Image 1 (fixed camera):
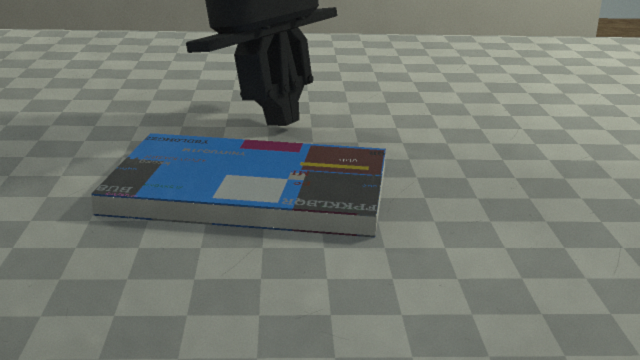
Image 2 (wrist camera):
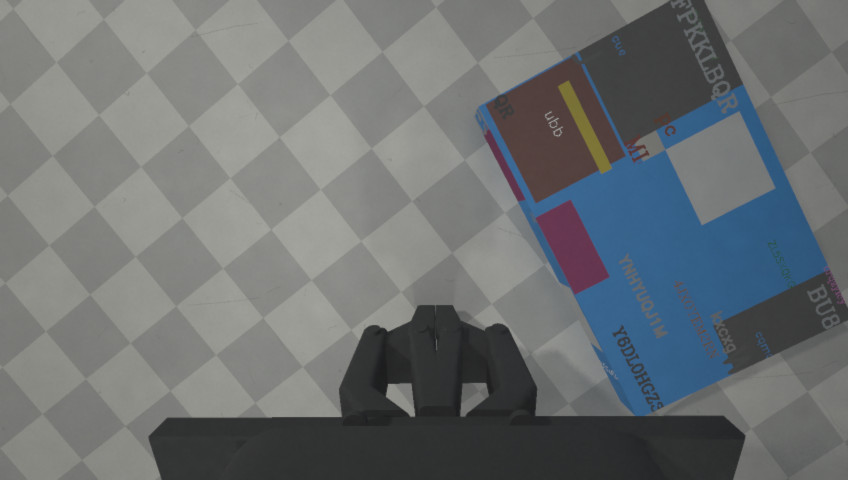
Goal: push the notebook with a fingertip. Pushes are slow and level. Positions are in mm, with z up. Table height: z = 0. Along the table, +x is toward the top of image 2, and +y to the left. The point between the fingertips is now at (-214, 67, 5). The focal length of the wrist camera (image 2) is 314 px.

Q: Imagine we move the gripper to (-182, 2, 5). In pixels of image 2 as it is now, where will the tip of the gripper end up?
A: (604, 241)

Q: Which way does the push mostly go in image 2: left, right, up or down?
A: right

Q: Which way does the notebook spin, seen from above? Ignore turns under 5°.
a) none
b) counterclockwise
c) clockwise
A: a

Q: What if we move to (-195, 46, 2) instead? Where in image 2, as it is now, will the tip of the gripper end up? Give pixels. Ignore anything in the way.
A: (487, 272)
